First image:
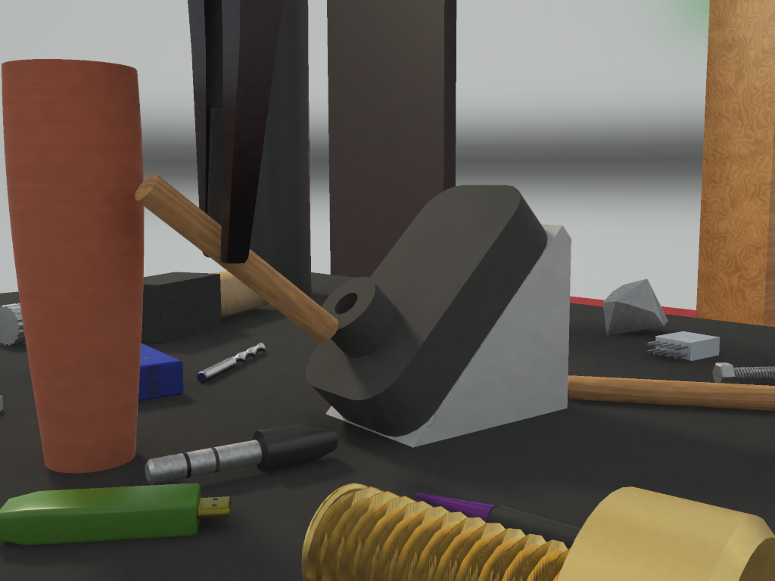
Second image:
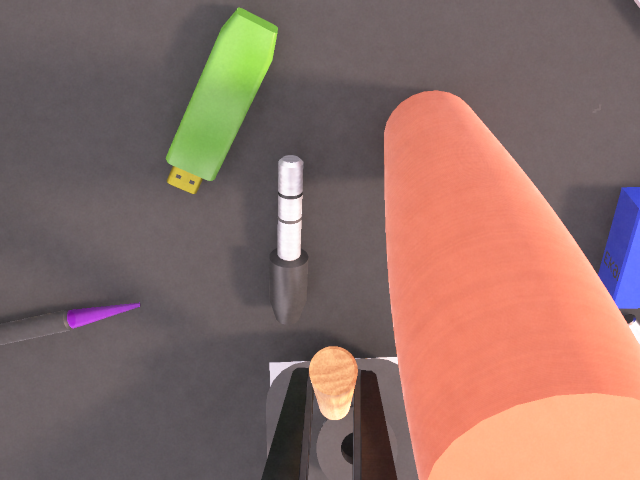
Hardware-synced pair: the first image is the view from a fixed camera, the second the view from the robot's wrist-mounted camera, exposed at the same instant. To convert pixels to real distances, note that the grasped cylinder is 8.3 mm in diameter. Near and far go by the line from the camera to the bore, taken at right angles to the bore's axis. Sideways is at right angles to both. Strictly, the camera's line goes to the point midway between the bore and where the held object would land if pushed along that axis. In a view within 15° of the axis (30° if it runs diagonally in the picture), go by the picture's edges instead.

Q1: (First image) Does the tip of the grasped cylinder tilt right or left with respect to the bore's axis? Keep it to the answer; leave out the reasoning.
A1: Right

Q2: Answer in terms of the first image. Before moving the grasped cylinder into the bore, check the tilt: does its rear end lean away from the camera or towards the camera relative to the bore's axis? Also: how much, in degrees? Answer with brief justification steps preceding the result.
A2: If it were straight, the grasped cylinder would be seen about 59° from end-on
It's seen about 58° from end-on
Its rear end leans 59 - 58 = 1° towards the camera, so its tip points away from the camera
Final answer: 1° towards

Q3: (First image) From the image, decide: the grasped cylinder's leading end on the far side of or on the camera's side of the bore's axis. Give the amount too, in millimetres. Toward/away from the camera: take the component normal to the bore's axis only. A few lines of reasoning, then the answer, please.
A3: Tip at [328, 331], bore at [346, 303]
Gap along the axis ≈ 2.2 mm
Pushed straight in, it lands at [333, 335]
Its miss has a component of 15.3 px towards the camera
Scale that way ≈ 1.7 px/mm
Offset = 15.3 / 1.7 = 9.0 mm
Final answer: 9.0 mm to the camera's side
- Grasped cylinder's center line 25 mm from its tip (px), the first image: [268, 283]
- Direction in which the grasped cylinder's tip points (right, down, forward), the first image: [0.63, 0.55, 0.55]
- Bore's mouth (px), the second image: [356, 448]
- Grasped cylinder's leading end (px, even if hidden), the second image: [334, 404]
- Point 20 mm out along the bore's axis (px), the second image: [359, 457]
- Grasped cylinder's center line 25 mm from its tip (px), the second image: [334, 395]
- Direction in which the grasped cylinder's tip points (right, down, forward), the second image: [0.02, 0.32, 0.95]
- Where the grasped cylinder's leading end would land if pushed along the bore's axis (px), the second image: [334, 403]
